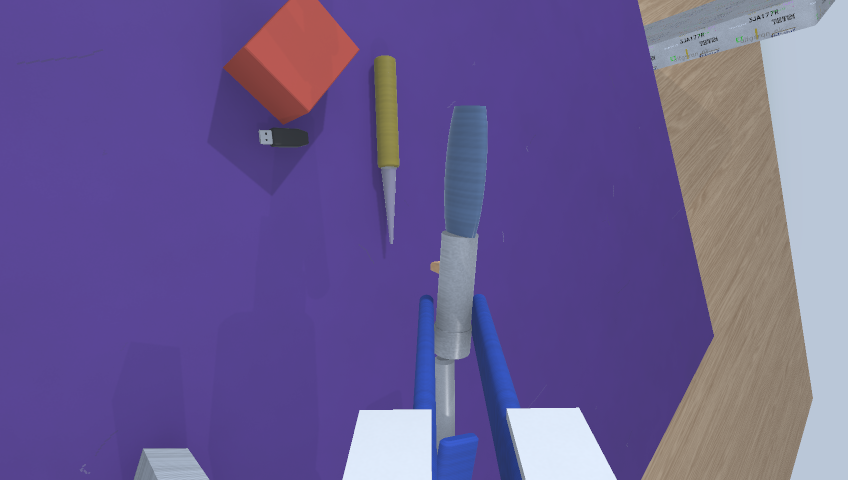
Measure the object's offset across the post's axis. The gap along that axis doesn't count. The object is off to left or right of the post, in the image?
Right

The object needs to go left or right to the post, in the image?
Left

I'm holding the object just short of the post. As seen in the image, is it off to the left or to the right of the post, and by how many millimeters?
To the right, 2.8 mm

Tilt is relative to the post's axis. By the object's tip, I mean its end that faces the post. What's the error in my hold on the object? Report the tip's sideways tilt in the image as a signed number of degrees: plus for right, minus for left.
-4.5°

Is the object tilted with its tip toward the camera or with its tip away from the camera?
It's tilted 2.3° with its tip away from the camera.

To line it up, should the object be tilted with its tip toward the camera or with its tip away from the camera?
Tilt it 2.3° with its tip toward the camera.
